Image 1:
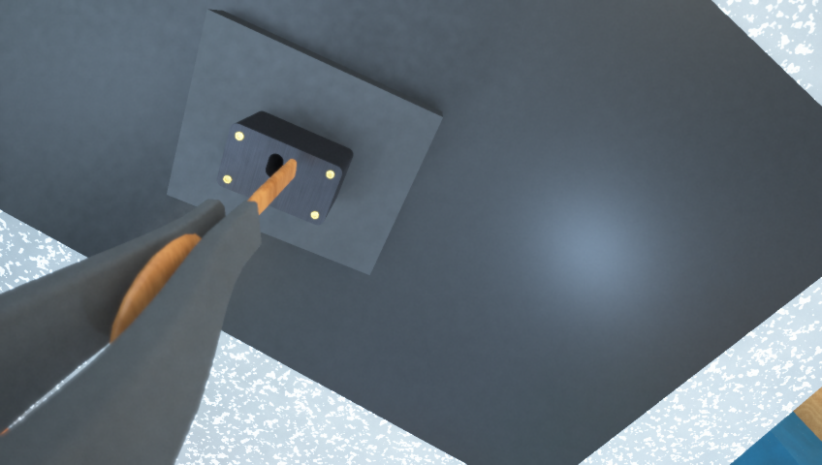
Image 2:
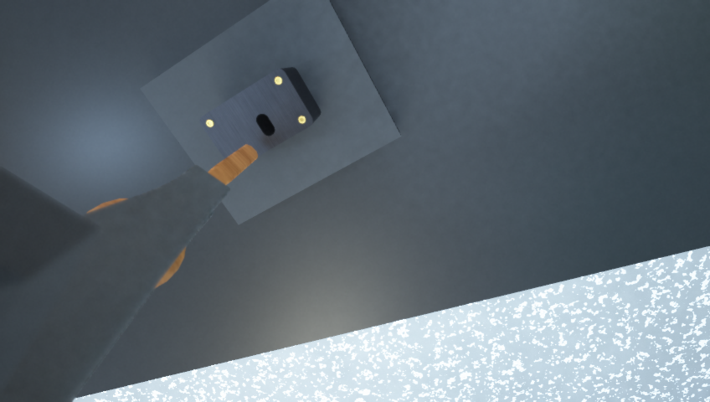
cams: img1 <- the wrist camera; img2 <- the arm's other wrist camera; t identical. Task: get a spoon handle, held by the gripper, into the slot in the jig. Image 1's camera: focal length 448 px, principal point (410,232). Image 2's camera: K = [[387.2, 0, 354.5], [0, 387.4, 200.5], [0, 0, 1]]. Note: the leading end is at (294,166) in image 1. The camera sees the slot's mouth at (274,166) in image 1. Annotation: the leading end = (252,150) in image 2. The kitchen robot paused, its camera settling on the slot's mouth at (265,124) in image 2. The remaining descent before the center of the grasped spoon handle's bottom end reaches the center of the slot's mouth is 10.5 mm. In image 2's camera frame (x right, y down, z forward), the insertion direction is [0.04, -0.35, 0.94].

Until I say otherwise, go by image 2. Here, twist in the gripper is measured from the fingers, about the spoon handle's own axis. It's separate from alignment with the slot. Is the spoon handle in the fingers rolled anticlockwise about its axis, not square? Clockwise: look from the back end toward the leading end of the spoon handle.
No
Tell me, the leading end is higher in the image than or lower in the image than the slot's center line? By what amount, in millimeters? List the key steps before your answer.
Leading end at (252,150), slot at (265,124)
Gap along the axis ≈ 10.5 mm
Pushed straight in, it lands at (258,146)
Its miss has a component of 21.4 px toward the bottom of the picture
Scale that way ≈ 1.72 px/mm
Offset = 21.4 / 1.72 = 12.4 mm
=> 12.4 mm lower
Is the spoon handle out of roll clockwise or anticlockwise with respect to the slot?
Anticlockwise
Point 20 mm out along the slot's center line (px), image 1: (260,178)
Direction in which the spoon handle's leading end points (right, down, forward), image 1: [0.04, -0.41, 0.91]
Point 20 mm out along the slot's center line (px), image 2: (255,131)
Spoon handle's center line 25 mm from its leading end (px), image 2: (238,161)
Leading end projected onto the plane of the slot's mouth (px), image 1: (299,160)
